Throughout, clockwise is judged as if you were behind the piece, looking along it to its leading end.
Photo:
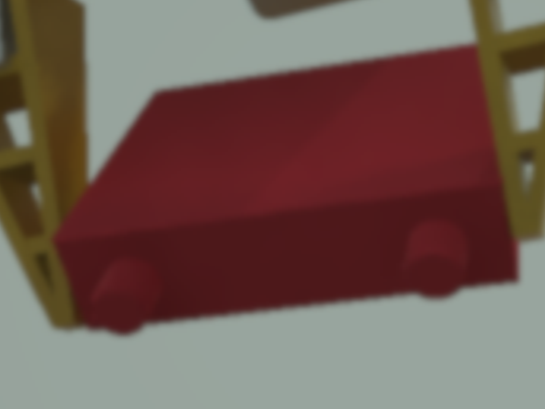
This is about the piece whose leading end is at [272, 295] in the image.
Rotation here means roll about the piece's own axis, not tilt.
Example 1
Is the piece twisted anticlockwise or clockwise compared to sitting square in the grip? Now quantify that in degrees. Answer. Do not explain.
5° anticlockwise
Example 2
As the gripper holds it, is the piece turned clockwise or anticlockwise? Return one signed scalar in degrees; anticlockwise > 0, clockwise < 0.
5
